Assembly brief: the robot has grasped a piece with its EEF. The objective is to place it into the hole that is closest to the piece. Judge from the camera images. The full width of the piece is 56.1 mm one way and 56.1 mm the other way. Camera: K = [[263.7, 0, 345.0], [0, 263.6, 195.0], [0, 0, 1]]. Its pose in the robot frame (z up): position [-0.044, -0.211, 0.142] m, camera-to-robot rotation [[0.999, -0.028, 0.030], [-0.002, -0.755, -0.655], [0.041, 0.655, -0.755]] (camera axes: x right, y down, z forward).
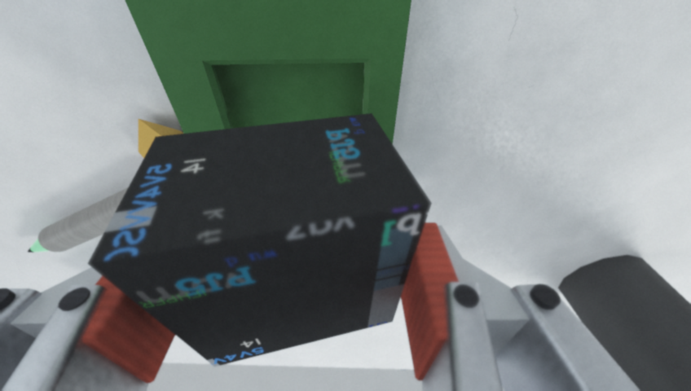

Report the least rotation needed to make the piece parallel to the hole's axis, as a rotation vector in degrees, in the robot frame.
[-3, -11, 0]
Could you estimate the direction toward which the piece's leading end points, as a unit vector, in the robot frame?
[-0.19, 0.05, -0.98]
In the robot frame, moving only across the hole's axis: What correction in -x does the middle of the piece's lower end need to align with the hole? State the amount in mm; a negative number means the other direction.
0.1
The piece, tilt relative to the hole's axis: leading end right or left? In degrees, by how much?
left, 11°
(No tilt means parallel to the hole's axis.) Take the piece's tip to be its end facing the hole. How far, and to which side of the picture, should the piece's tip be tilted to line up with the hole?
11° to the right
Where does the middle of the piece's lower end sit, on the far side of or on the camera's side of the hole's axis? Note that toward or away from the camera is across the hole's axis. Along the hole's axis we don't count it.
far side
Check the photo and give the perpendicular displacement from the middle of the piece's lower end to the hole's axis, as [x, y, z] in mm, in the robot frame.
[-0.1, 1.8, 0.0]
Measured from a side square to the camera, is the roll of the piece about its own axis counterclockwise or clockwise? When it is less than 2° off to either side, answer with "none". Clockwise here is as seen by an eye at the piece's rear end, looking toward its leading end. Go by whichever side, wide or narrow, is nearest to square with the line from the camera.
counterclockwise
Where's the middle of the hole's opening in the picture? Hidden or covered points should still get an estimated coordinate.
[297, 135]
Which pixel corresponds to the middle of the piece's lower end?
[286, 199]
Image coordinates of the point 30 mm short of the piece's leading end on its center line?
[295, 277]
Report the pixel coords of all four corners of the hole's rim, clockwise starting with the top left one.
[209, 66], [365, 64], [360, 184], [247, 187]
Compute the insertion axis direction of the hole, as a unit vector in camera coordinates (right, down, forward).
[-0.04, -0.65, 0.75]
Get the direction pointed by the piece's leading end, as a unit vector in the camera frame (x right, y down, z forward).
[-0.23, -0.67, 0.70]
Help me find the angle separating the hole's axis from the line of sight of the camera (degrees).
29°
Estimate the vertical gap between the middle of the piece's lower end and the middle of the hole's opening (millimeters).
41.6 mm
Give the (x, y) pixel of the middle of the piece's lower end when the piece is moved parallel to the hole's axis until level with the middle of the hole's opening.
[298, 138]
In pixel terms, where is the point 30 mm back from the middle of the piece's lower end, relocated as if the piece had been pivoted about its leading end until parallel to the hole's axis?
[271, 277]
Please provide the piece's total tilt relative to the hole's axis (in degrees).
11°
